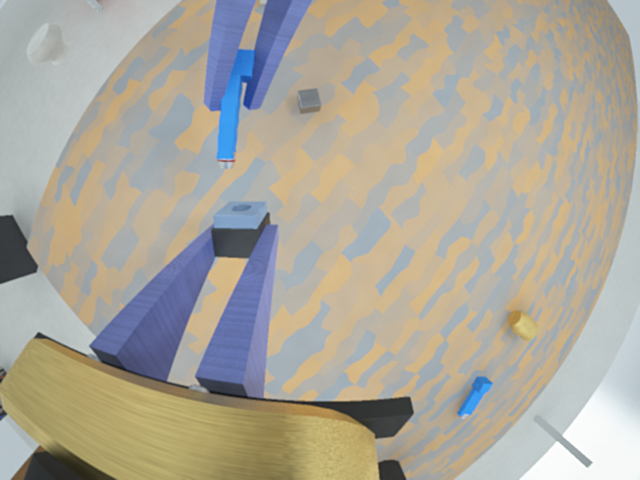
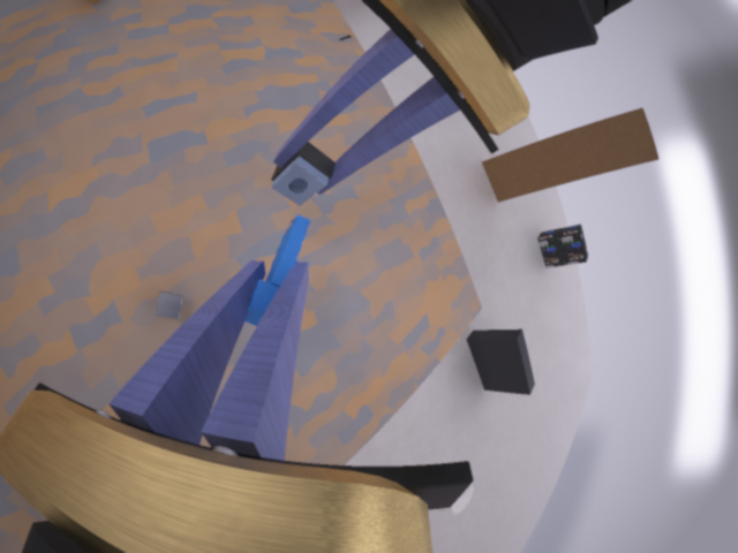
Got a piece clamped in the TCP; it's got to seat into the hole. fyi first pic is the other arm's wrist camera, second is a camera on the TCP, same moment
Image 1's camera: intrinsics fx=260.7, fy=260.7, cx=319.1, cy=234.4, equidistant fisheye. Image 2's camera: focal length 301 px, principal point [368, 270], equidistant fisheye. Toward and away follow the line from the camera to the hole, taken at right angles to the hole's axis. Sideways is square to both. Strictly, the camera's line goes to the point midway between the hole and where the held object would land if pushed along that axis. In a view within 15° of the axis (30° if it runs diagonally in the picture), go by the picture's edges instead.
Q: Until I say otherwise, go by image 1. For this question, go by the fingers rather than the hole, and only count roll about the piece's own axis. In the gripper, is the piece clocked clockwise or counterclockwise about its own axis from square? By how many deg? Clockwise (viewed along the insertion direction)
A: Clockwise, 32 degrees
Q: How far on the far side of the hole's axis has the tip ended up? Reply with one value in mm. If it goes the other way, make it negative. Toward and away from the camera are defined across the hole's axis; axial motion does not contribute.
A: +6
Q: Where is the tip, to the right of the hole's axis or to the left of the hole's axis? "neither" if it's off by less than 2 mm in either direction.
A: Left
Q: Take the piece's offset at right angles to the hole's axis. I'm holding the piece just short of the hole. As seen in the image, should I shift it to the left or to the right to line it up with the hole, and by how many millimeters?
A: To the right, 7 mm
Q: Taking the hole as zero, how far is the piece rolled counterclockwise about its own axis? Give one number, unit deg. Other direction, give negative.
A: +13
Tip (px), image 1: [226, 167]
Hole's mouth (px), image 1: [241, 207]
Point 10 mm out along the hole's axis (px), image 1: [240, 190]
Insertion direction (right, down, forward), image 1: [-0.03, 0.93, 0.38]
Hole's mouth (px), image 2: [298, 186]
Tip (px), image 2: [298, 222]
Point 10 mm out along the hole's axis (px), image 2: [294, 197]
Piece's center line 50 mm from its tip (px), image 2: [271, 295]
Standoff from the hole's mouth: 22 mm
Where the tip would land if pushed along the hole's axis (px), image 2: [305, 196]
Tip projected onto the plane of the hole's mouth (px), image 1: [228, 205]
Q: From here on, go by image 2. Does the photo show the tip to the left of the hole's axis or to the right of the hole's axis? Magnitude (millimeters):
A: Right, 6 mm
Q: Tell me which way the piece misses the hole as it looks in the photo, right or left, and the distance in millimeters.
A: Right, 6 millimeters
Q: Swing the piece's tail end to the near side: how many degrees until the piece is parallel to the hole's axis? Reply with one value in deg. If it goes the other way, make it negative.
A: -1
